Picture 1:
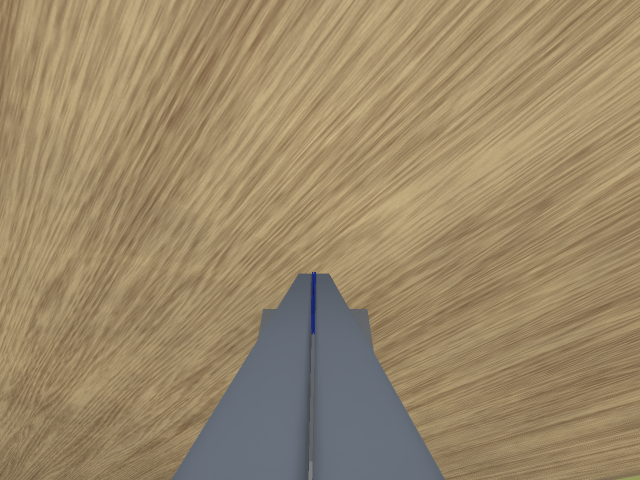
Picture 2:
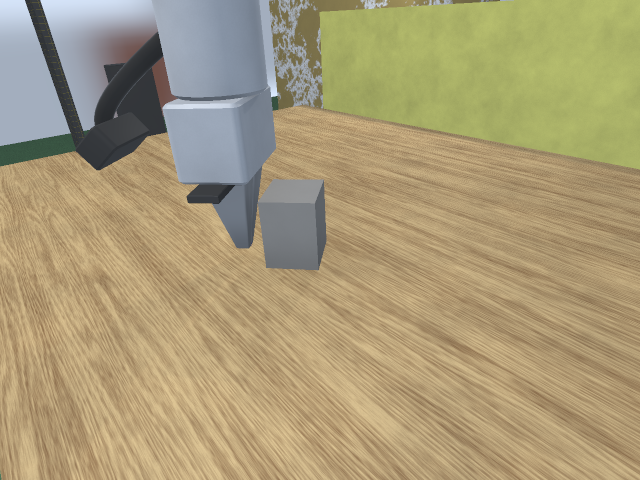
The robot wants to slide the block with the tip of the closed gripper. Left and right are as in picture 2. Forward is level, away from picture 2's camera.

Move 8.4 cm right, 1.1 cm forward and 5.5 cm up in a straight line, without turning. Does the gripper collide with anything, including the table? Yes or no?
Yes
